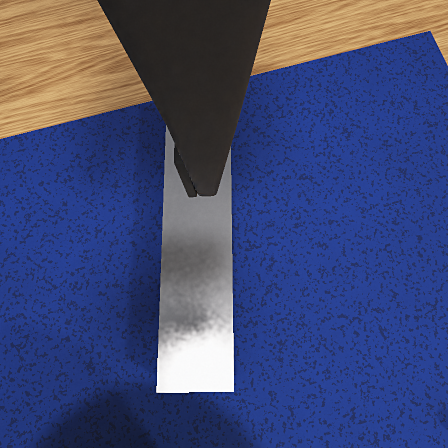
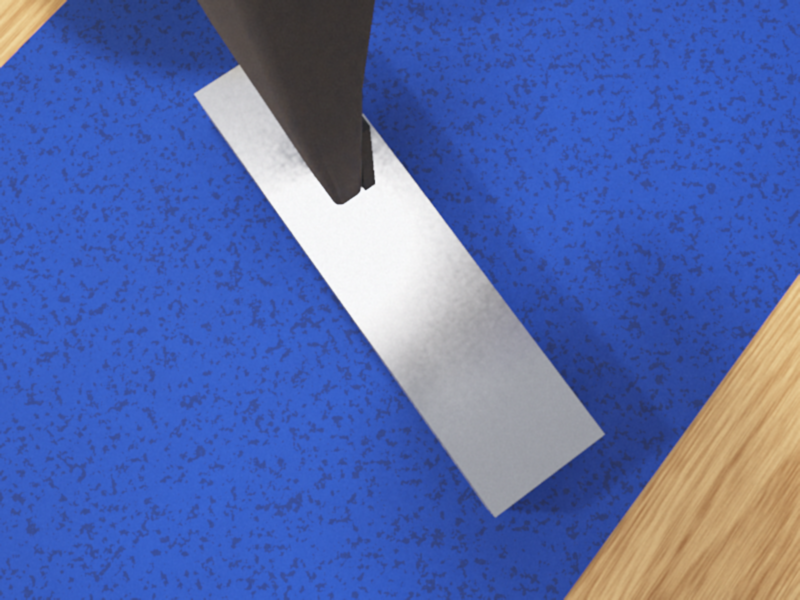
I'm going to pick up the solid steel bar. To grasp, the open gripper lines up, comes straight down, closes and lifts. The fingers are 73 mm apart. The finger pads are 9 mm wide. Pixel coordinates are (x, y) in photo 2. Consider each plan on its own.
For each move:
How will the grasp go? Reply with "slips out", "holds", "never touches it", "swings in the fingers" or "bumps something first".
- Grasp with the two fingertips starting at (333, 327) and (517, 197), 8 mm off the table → holds
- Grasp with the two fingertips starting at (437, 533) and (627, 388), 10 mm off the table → swings in the fingers
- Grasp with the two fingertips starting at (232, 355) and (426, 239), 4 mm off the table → bumps something first
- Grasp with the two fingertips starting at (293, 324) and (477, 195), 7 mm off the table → holds
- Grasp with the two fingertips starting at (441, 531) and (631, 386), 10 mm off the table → swings in the fingers
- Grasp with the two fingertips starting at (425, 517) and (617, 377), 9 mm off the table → swings in the fingers
